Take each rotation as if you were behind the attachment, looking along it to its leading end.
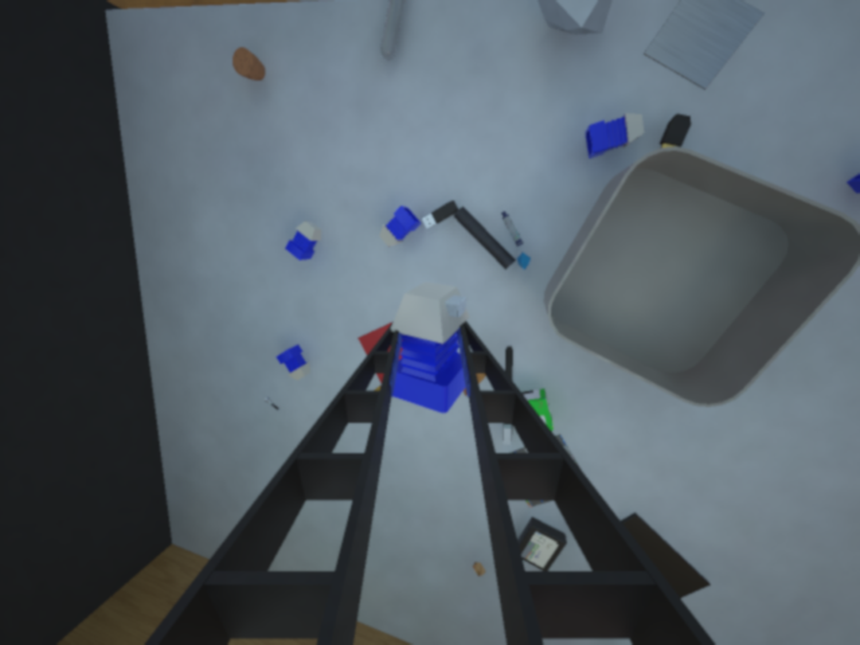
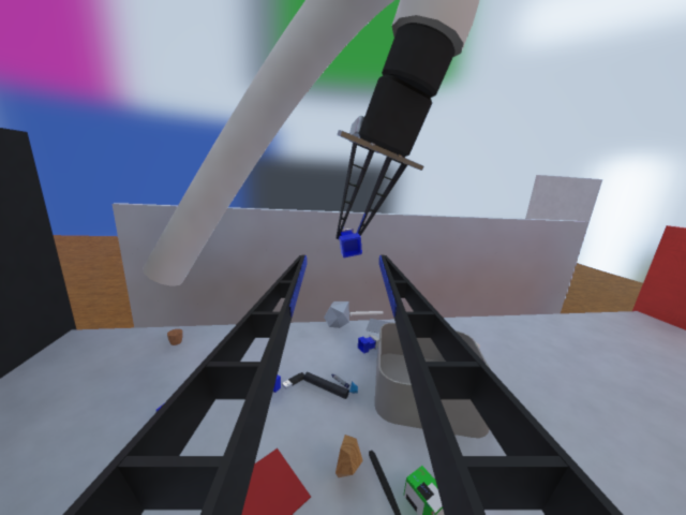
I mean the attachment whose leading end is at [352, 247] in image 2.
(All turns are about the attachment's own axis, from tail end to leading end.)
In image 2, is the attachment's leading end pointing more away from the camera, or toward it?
toward

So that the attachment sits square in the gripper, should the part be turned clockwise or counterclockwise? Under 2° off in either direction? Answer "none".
counterclockwise
